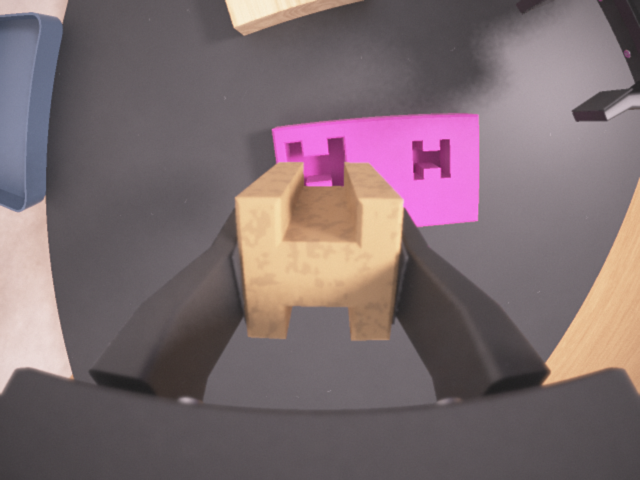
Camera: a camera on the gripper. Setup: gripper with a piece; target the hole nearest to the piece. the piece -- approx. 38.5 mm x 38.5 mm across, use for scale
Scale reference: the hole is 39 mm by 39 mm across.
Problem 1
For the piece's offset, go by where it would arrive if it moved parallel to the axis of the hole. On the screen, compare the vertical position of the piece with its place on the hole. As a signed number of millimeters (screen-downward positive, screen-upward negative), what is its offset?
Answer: +1.1 mm
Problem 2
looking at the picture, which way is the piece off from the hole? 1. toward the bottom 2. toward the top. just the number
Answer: 1
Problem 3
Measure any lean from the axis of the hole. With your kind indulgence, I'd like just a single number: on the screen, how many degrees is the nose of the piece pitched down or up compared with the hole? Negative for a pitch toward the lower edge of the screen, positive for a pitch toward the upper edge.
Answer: -3°
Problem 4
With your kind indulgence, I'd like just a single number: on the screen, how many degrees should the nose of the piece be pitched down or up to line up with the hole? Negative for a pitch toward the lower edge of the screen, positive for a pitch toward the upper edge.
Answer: +3°
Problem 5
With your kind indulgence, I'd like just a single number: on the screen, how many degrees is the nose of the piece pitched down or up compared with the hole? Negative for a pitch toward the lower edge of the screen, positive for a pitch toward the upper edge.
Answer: -3°
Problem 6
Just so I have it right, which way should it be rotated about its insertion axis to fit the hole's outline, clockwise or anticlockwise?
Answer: Anticlockwise
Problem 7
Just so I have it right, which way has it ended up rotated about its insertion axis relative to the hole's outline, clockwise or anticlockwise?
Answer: Clockwise
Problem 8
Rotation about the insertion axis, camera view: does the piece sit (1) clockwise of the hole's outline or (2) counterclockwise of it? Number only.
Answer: 1
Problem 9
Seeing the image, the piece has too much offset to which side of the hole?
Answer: The right
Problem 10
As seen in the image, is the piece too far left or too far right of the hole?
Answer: Too far right
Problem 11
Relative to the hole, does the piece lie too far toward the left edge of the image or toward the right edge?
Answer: It lies too far toward the right edge.
